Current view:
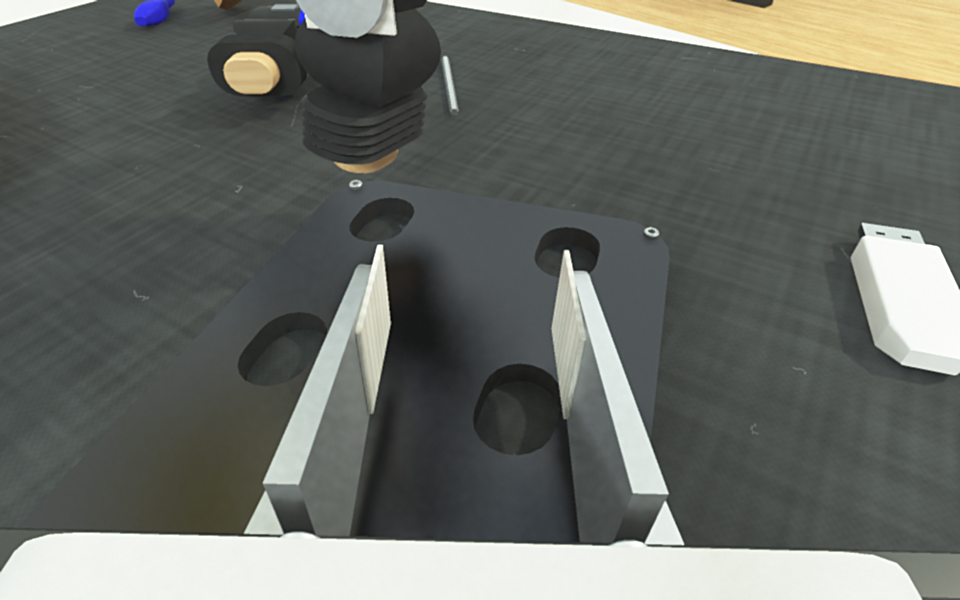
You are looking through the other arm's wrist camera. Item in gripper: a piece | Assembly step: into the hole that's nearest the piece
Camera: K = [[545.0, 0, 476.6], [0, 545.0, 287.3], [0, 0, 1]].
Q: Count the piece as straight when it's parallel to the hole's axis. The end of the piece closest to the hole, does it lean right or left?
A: It leans left.
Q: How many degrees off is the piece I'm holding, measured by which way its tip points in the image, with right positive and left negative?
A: -12°
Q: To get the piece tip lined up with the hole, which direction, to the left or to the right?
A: right
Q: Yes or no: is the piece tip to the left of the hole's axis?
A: yes
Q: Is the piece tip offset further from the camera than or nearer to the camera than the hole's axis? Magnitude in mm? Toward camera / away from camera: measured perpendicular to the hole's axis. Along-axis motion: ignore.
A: 1.4 mm further
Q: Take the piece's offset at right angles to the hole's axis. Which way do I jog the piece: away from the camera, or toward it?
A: toward
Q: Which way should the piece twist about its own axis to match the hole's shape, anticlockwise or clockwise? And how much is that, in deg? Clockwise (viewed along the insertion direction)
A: 10° anticlockwise
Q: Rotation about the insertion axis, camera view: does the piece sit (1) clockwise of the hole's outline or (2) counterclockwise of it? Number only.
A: 1
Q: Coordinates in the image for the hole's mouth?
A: (382, 218)
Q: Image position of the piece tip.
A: (365, 157)
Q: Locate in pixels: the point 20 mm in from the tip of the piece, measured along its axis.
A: (369, 83)
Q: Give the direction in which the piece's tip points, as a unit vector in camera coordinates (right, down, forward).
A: [-0.18, 0.75, 0.63]
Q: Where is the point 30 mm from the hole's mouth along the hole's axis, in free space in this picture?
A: (365, 121)
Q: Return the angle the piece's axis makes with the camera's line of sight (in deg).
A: 62
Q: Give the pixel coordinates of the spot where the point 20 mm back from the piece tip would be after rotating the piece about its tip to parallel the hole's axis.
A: (351, 83)
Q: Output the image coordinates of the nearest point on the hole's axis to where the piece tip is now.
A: (372, 158)
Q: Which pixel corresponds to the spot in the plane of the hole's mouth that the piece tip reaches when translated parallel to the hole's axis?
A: (375, 216)
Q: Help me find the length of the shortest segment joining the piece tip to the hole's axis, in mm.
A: 2.3
